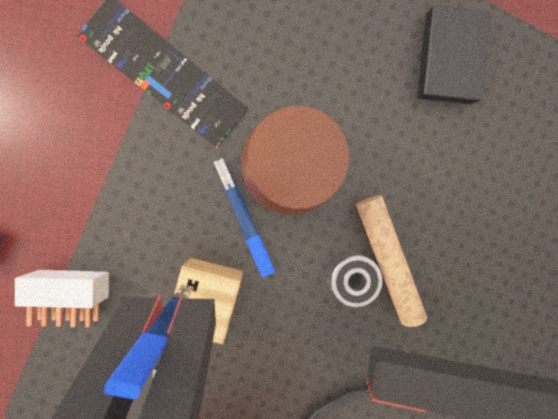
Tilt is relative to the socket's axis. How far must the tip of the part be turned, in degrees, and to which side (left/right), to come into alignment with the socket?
2 degrees, right
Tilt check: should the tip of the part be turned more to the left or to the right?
right
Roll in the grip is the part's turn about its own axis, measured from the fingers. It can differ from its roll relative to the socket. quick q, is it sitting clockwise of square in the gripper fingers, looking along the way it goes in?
yes
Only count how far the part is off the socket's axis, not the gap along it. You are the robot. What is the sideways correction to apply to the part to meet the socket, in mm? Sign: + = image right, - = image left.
+1.7 mm
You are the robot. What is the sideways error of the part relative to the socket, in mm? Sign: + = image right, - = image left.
-1.7 mm
